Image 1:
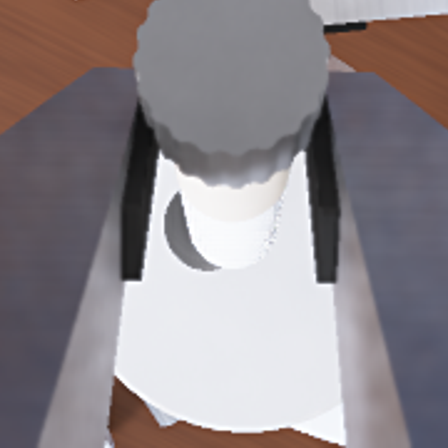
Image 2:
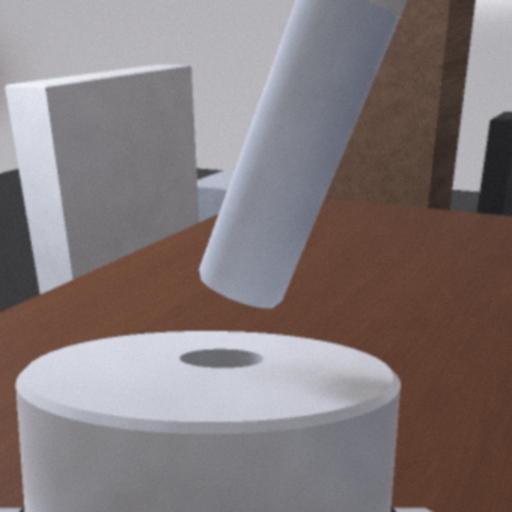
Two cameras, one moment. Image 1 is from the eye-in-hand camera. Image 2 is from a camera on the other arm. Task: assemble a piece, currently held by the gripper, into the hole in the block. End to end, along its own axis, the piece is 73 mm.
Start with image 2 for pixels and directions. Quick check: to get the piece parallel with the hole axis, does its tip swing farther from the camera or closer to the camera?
closer

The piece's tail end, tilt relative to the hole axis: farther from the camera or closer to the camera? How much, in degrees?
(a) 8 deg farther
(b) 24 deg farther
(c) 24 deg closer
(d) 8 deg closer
d
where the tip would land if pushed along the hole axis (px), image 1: (242, 206)

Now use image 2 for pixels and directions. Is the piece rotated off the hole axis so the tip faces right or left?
left

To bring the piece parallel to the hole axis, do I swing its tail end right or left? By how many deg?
20 deg left
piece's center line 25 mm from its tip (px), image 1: (233, 183)
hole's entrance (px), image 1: (207, 225)
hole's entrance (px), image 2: (221, 357)
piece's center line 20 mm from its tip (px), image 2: (296, 141)
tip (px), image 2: (238, 290)
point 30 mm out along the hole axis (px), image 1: (168, 279)
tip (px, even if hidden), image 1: (233, 221)
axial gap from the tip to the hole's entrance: 10.4 mm

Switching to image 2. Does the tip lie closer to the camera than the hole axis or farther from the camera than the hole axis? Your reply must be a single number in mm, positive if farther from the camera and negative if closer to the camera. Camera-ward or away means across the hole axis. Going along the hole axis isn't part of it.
-5.1

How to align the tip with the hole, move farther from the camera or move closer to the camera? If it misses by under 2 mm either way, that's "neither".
farther
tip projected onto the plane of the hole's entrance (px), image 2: (237, 366)
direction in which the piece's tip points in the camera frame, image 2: [-0.34, 0.86, 0.38]
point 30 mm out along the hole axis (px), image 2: (223, 138)
